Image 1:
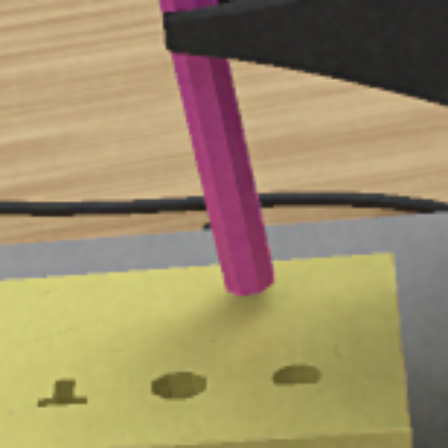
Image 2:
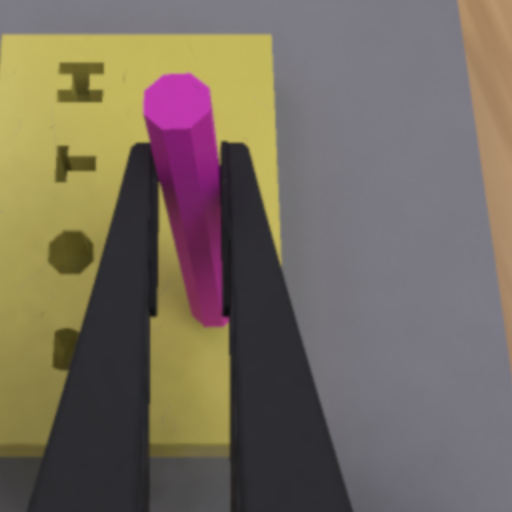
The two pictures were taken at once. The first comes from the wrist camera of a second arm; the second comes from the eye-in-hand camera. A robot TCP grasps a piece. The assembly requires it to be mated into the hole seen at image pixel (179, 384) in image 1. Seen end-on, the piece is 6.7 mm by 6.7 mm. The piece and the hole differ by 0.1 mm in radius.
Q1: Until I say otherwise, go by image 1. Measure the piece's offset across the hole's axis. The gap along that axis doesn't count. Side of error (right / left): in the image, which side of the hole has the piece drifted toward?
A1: Right
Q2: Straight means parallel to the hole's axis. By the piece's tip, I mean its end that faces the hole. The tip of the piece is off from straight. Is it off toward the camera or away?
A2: away
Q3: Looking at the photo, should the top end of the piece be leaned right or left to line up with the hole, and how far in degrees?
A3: Right, 7°
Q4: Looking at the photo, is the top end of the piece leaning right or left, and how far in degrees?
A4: Left, 7°
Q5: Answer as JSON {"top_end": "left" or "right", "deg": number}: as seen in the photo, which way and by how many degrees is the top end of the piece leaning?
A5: {"top_end": "left", "deg": 7}
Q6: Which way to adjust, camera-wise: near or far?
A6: Near.
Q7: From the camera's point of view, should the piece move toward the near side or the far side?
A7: Toward the near side.
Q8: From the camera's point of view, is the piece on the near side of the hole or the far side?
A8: The far side.
